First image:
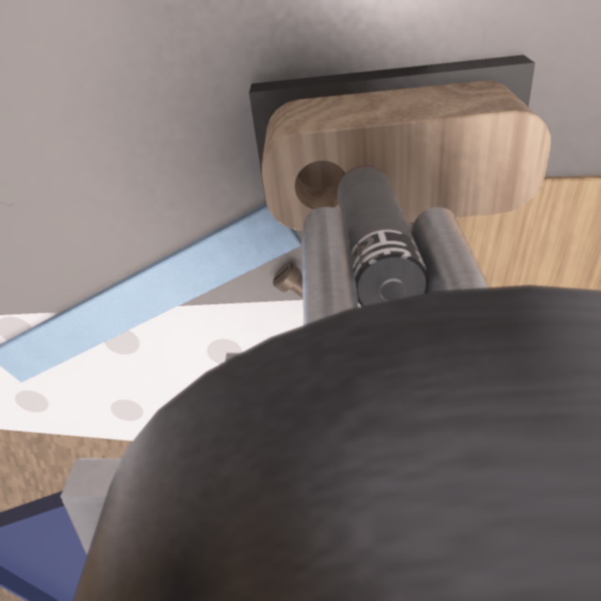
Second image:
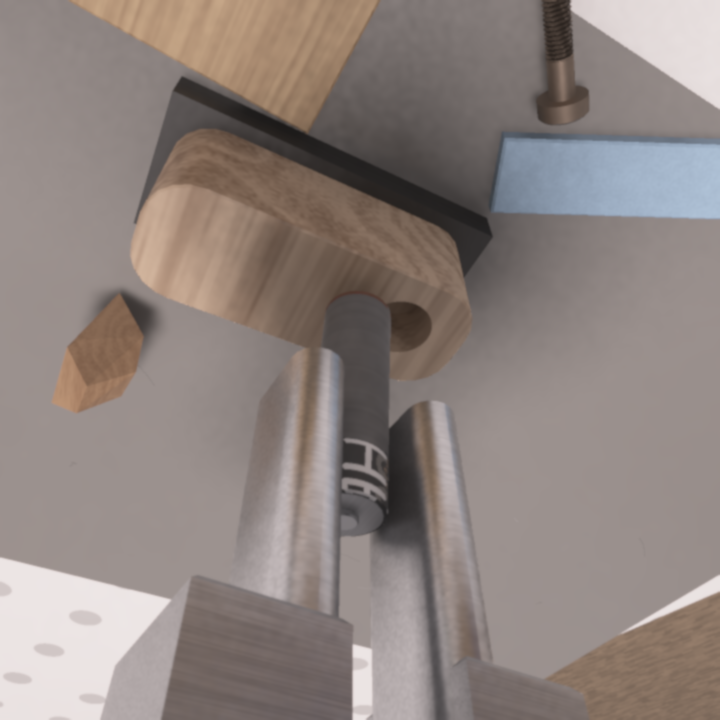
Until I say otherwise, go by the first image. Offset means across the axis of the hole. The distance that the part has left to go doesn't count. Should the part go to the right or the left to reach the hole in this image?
The left
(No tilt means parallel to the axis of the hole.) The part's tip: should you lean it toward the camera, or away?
toward
